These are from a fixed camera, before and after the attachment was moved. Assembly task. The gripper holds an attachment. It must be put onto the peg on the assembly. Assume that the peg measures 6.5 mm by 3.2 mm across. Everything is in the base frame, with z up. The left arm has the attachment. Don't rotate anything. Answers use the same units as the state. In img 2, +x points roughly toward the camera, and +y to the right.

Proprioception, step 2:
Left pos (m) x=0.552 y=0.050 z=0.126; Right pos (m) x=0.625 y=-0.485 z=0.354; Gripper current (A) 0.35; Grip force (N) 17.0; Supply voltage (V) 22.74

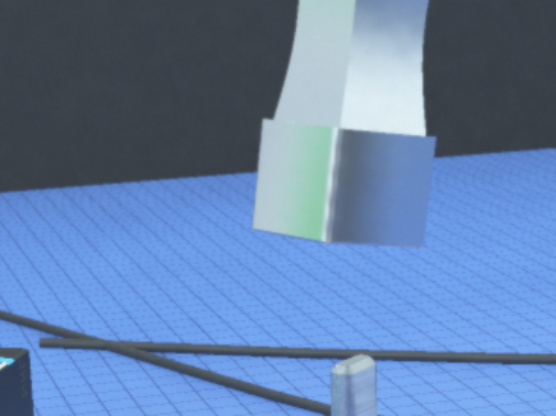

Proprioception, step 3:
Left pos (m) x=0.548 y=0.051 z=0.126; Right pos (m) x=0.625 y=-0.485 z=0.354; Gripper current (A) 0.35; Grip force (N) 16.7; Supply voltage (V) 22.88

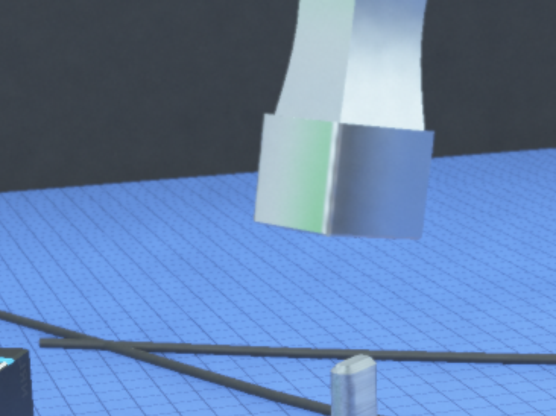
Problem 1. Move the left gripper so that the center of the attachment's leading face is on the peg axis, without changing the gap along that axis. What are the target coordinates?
x=0.546 y=0.052 z=0.126
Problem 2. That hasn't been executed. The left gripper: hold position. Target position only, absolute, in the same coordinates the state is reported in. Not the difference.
x=0.548 y=0.051 z=0.126
